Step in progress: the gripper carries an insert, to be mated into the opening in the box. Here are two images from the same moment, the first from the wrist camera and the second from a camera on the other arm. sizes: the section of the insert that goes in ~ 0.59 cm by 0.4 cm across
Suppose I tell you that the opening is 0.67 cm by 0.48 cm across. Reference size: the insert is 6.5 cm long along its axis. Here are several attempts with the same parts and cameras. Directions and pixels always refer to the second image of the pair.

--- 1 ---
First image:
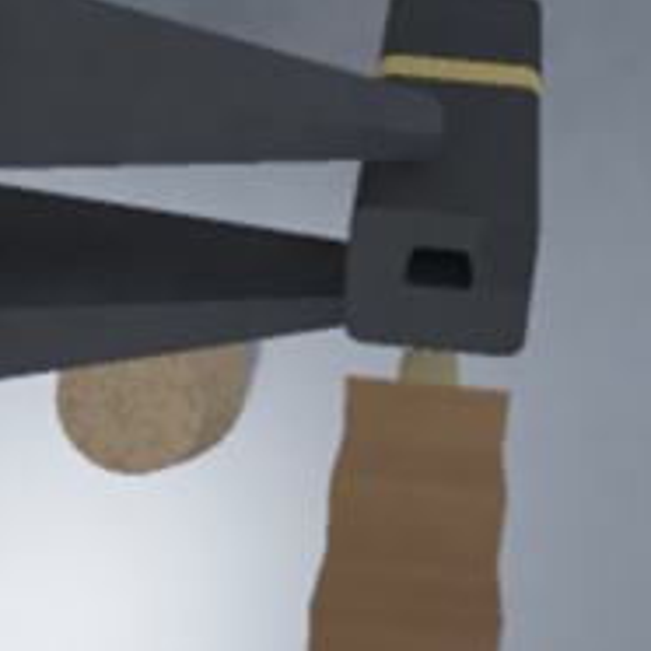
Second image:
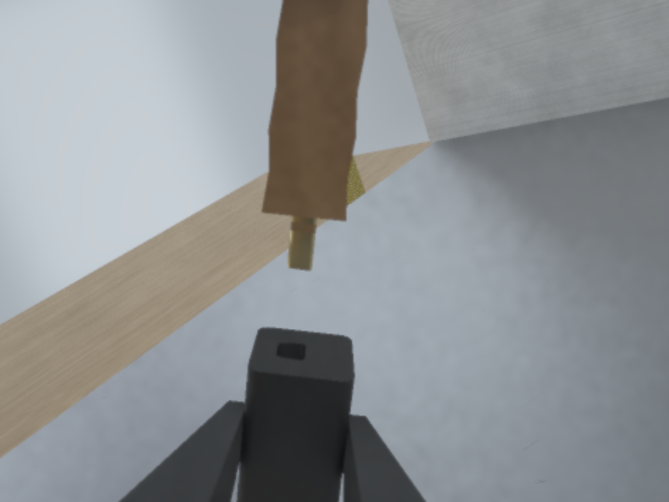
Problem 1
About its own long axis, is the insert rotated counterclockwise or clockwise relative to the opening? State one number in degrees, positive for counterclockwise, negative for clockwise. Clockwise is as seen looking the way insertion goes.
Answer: 0

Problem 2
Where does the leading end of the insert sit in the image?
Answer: [299, 264]

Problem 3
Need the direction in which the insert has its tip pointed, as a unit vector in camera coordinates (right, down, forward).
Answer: [-0.09, 0.97, 0.24]

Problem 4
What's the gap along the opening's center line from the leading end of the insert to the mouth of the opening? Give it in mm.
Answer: 15 mm

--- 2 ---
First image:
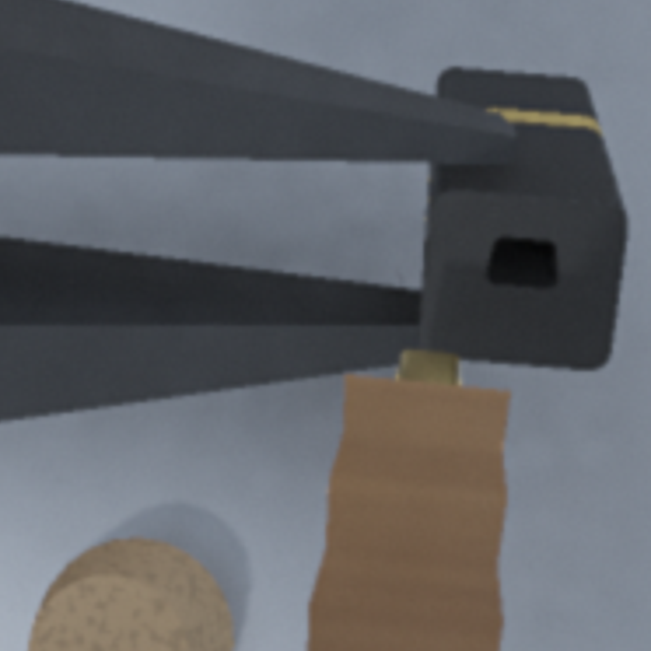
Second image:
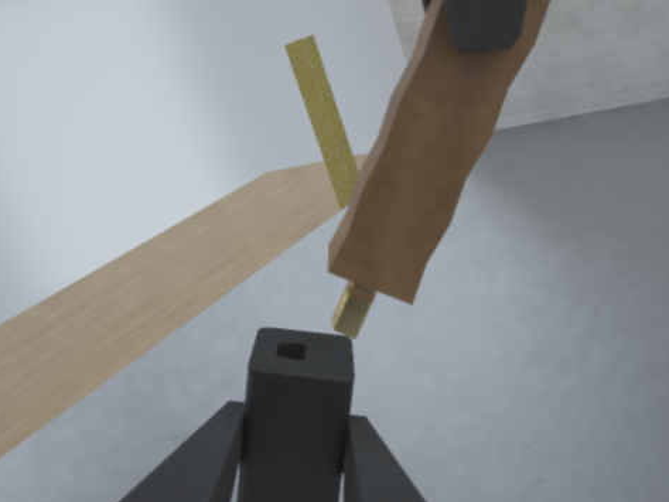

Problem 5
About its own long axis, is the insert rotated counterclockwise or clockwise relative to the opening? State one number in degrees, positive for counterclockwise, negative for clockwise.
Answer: 0

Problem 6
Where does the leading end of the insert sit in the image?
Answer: [343, 327]

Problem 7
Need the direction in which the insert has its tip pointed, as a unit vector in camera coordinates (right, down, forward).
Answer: [-0.36, 0.90, 0.26]

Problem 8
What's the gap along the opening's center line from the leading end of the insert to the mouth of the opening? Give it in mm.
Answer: 8 mm

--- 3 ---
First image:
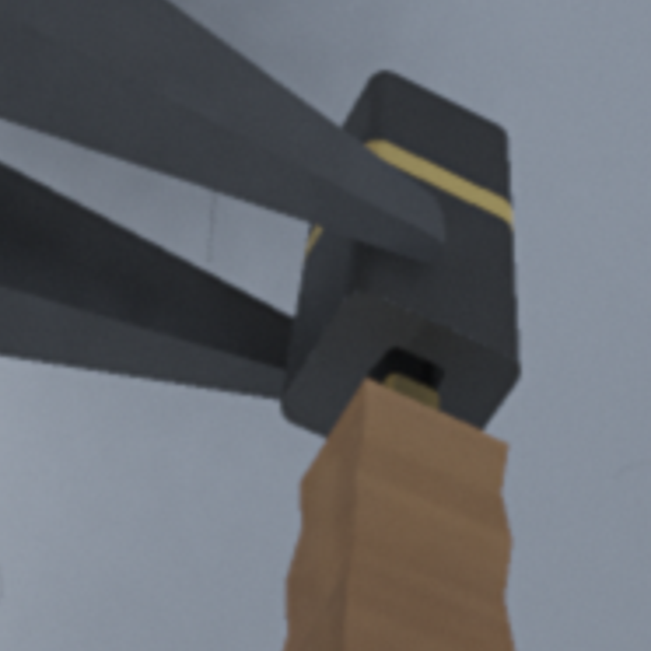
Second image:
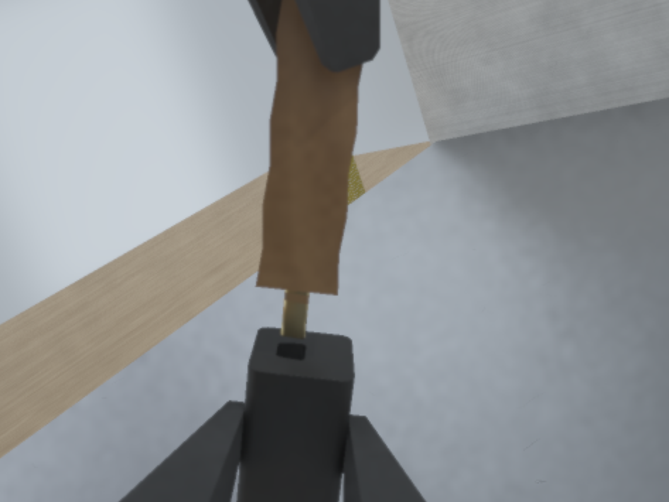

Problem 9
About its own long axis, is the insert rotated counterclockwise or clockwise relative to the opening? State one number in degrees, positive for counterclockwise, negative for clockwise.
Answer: 0

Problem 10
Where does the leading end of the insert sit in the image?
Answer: [293, 331]

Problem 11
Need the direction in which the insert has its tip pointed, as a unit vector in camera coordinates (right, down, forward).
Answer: [-0.09, 0.97, 0.24]

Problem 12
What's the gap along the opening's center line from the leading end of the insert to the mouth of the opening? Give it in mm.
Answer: 3 mm

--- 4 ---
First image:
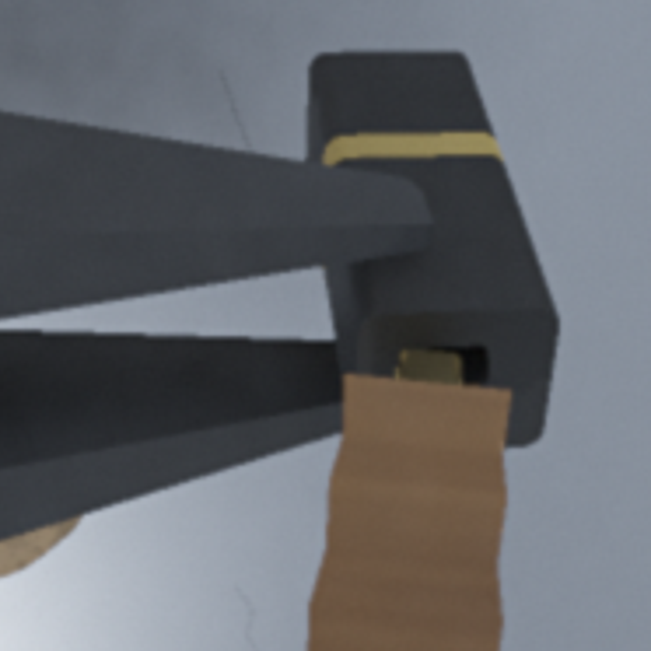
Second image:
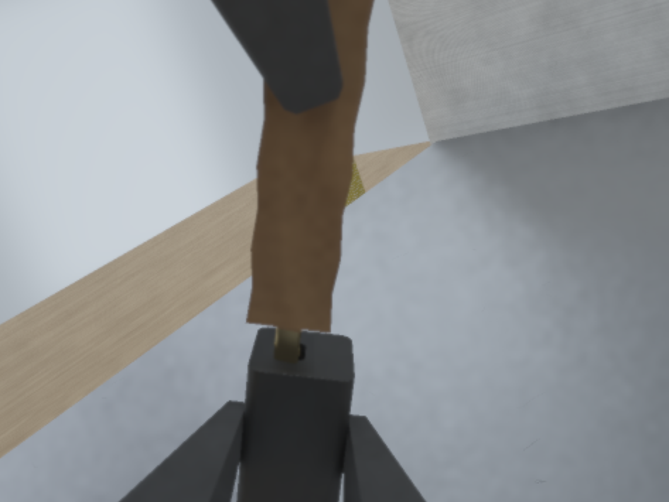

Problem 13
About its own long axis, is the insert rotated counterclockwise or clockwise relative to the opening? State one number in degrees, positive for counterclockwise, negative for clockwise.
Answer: 0

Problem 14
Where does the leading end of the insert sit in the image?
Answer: [286, 352]

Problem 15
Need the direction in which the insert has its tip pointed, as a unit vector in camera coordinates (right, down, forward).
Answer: [-0.08, 0.89, 0.44]

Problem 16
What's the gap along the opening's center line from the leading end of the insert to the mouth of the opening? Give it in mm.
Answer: 1 mm

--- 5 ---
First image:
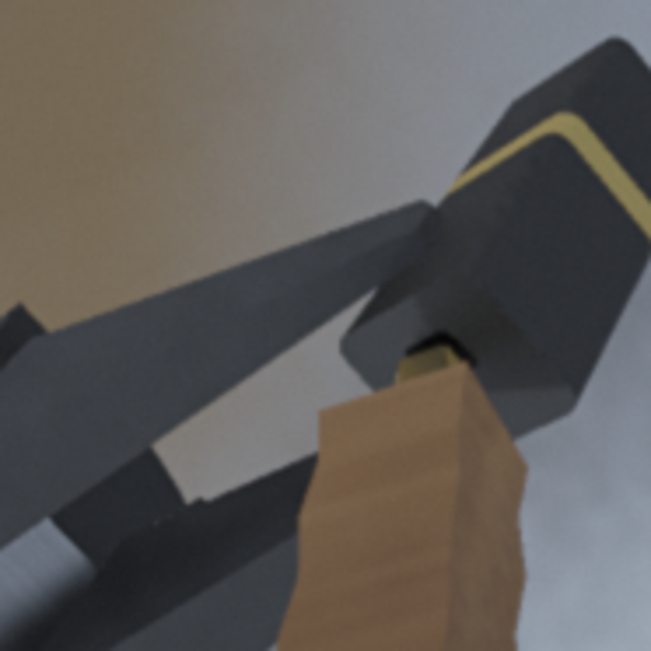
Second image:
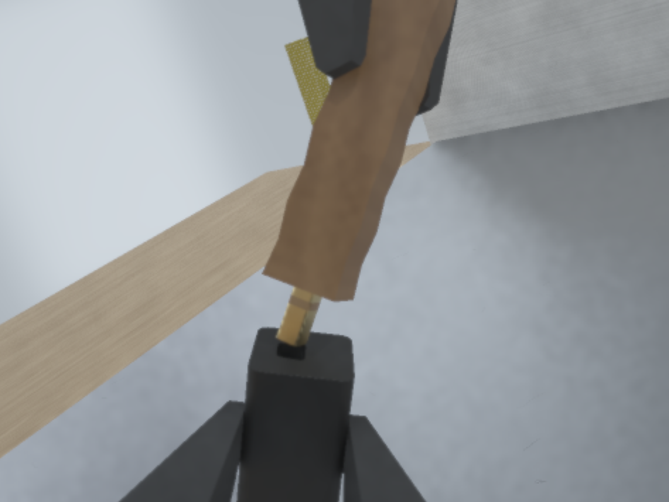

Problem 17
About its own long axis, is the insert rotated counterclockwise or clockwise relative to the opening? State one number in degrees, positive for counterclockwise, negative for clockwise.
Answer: -18

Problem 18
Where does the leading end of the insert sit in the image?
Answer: [290, 341]

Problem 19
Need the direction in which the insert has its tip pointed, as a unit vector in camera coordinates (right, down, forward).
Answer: [-0.33, 0.94, 0.03]

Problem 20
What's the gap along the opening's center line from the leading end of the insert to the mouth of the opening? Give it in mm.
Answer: 2 mm
